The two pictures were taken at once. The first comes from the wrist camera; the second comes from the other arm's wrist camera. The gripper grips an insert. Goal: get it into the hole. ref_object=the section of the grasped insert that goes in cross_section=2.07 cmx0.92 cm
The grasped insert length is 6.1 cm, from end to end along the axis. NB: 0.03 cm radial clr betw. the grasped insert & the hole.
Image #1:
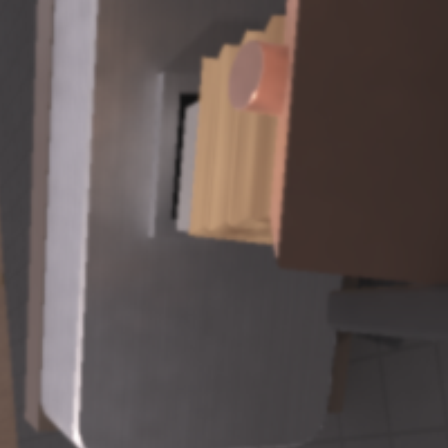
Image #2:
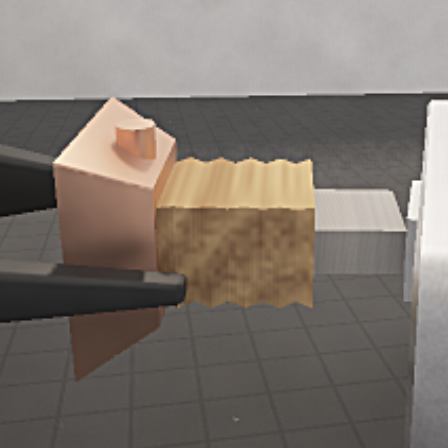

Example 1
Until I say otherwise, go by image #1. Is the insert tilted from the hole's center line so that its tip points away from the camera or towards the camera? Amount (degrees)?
1° away

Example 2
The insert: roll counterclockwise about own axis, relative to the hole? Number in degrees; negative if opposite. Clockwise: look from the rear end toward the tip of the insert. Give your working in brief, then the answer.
Across its tip, its midline runs from [200, 230] to [209, 115]
Matched to the hole, that would run from [205, 231] to [203, 115]
So it's rolled about 6° clockwise
So: -6

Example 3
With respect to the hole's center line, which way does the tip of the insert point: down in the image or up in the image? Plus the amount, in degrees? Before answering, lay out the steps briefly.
Tip at [204, 173]
50 mm back along its center line: [402, 106]
If it were straight, that would be at [400, 193]
The difference has a component of 87.7 px up in the image
At about 8.8 px/mm, that's 87.7 / 8.8 = 10.0 mm
Its rear end leans asin(10.0 / 50) = 12° that way, so its tip points down in the image
So: 12° down

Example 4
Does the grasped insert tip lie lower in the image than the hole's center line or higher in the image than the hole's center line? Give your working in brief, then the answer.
Tip at [204, 173], hole at [201, 157]
Gap along the axis ≈ 2.2 mm
Pushed straight in, it lands at [198, 172]
Its miss has a component of 15.1 px down in the image
Scale that way ≈ 5.95 px/mm
Offset = 15.1 / 5.95 = 2.5 mm
So: lower

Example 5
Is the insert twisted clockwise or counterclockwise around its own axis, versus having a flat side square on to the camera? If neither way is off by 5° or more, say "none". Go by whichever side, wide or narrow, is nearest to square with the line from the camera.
clockwise
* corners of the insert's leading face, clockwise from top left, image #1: [185, 112], [232, 118], [223, 233], [176, 228]
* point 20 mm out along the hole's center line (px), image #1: [262, 162]
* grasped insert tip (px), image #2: [397, 230]
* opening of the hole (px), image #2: [408, 236]
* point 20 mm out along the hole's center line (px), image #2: [310, 229]
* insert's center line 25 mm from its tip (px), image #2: [275, 228]
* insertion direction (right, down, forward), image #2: [0.99, 0.05, -0.15]
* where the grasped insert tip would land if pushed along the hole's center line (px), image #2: [408, 230]

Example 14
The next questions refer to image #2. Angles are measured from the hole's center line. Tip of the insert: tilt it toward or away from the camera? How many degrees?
Toward, 11°
